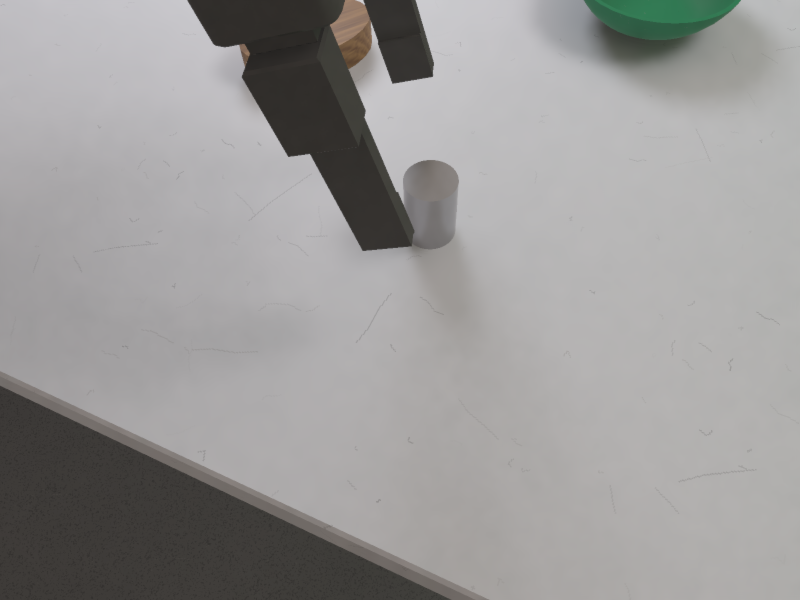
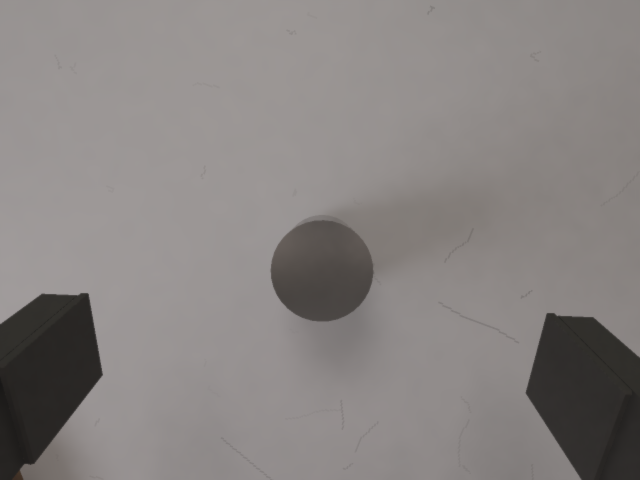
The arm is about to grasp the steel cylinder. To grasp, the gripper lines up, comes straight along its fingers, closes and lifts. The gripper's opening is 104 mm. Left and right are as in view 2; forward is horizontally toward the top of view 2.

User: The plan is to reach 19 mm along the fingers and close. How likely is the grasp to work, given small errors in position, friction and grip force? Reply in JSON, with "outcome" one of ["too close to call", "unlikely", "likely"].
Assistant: {"outcome": "unlikely"}
